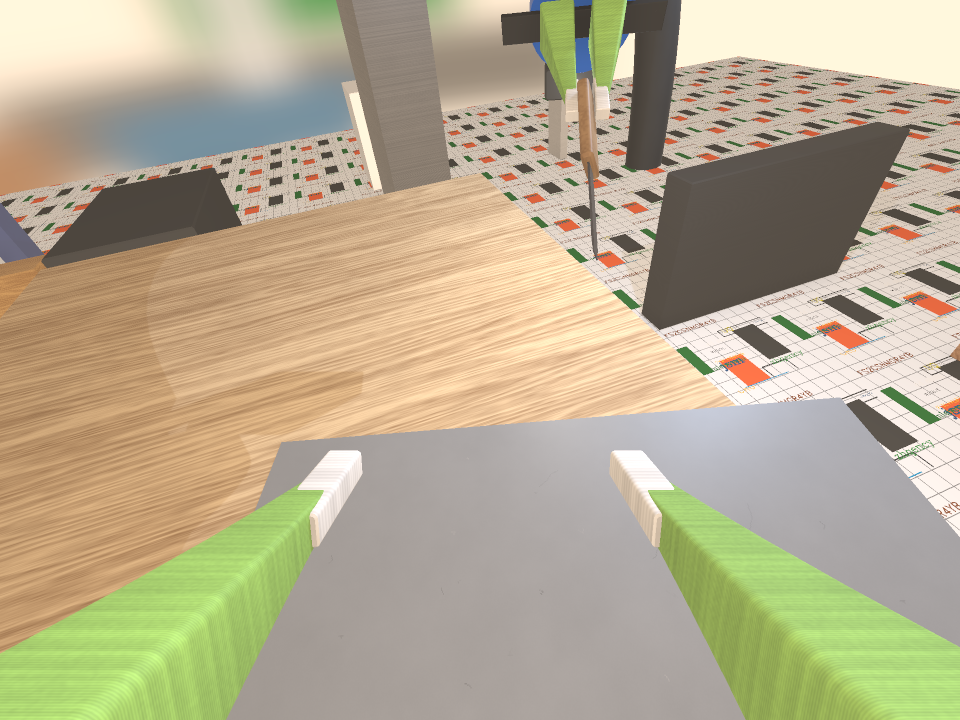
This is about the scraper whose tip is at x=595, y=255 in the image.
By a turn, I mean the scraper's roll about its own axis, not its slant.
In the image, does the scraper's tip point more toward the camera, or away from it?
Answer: toward
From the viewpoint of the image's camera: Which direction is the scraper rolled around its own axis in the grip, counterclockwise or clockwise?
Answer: counterclockwise
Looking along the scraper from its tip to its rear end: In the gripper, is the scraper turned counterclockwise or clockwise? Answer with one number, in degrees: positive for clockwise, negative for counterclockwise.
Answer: -18
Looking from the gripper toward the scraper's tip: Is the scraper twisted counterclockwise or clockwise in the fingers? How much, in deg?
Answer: clockwise, 18°
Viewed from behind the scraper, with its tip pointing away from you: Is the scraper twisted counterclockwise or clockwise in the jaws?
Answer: clockwise
